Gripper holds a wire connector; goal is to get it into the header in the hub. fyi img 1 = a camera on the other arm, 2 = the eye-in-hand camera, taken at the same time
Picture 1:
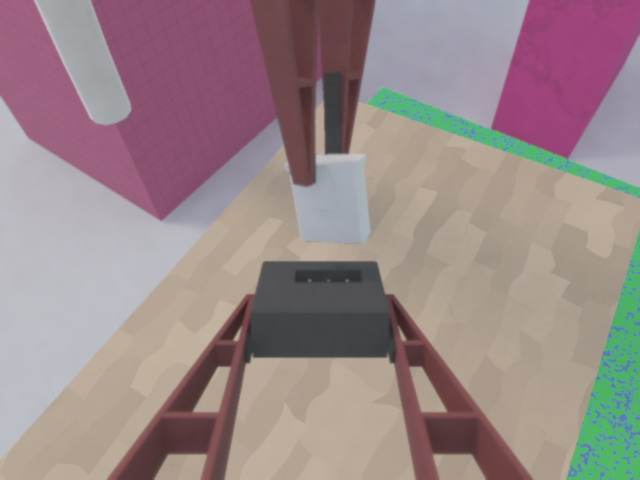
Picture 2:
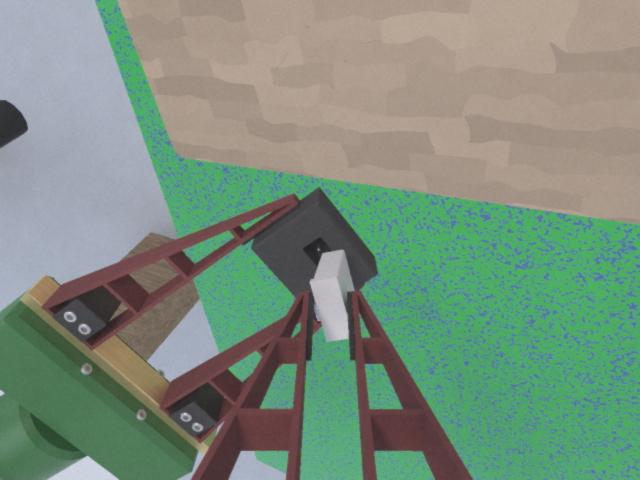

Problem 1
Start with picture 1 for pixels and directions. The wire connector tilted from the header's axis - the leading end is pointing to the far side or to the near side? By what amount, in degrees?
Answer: Far side, 3 degrees
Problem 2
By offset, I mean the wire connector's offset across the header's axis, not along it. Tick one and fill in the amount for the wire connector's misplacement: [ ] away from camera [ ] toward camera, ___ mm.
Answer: Away from camera, 3.8 mm
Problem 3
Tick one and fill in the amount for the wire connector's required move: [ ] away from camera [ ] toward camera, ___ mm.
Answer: Toward camera, 3.8 mm
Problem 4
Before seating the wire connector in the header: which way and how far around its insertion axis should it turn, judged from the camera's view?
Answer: counterclockwise 22°
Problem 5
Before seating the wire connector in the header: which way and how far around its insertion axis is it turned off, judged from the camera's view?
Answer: clockwise 22°
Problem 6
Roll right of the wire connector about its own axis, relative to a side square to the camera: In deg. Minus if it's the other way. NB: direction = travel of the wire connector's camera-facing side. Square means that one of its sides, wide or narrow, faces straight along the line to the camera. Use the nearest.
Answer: -24
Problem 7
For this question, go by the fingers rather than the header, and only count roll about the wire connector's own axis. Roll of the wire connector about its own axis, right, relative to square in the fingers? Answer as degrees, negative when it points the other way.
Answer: 14
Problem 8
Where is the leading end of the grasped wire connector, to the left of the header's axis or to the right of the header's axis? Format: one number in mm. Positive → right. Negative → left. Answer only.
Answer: 2.1
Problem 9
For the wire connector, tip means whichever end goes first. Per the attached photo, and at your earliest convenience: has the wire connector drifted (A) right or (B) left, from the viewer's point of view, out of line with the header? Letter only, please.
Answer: A
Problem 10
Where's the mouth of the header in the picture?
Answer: (328, 276)
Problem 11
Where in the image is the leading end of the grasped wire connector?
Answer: (335, 236)
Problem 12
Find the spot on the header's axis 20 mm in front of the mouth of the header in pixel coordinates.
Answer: (328, 217)
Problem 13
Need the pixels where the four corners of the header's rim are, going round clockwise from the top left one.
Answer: (295, 269), (361, 269), (363, 282), (294, 282)
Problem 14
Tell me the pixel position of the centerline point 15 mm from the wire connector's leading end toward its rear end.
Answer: (329, 192)
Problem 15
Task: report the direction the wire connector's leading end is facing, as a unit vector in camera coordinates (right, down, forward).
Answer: [0.14, 0.89, 0.43]
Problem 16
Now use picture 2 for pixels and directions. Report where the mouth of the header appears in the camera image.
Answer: (327, 262)
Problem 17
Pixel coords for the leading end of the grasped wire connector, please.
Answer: (339, 276)
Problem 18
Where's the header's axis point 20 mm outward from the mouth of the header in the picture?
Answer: (328, 289)
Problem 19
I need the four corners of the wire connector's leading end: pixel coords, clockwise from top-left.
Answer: (321, 253), (343, 248), (357, 299), (335, 303)
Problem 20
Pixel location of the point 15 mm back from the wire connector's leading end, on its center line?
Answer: (335, 295)
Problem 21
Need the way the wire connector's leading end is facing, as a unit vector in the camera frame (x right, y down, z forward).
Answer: [0.13, -0.36, 0.92]
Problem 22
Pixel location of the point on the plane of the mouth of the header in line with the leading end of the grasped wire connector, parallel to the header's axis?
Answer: (338, 261)
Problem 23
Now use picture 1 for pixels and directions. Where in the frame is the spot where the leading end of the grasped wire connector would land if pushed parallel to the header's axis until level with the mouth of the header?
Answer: (335, 270)
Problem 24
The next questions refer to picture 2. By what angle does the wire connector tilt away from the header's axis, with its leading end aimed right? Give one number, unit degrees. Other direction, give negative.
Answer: 7
